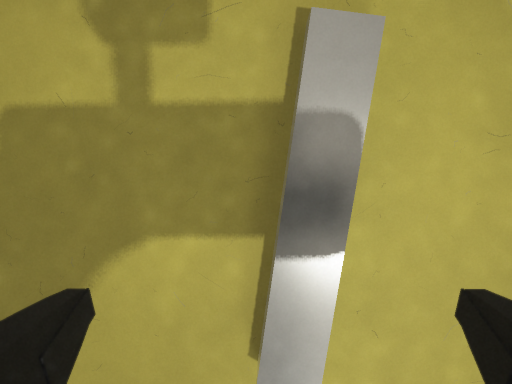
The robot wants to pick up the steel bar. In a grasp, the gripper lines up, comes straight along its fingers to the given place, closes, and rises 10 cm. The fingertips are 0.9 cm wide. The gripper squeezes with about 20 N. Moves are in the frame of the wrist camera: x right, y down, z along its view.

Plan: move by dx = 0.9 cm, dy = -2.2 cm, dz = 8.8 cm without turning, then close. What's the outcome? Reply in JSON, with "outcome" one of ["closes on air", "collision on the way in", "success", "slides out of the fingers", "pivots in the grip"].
{"outcome": "success"}

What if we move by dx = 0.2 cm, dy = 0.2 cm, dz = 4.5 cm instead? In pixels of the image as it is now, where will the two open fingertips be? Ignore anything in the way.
(149, 271) and (399, 271)

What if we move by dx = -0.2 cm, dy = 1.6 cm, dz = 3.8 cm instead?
(131, 314) and (394, 315)

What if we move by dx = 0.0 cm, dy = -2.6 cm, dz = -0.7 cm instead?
(81, 200) and (472, 197)
